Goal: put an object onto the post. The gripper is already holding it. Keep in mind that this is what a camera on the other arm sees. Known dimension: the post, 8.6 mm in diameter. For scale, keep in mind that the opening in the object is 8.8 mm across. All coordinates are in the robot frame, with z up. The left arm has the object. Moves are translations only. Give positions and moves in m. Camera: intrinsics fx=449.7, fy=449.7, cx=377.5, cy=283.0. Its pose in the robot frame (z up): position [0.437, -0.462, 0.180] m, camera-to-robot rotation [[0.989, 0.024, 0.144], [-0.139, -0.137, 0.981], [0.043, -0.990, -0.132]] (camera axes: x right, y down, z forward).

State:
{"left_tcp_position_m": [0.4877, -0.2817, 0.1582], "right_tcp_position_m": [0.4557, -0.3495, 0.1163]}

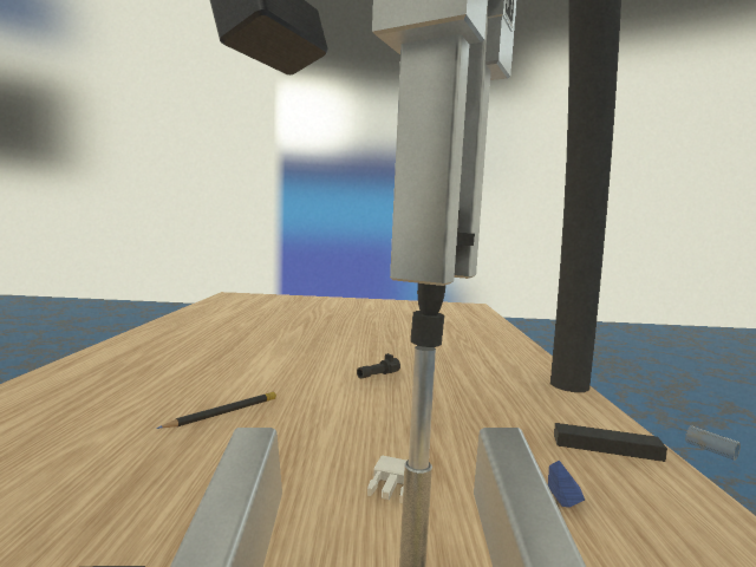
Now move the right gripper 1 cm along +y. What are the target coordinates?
[0.4557, -0.3395, 0.1163]
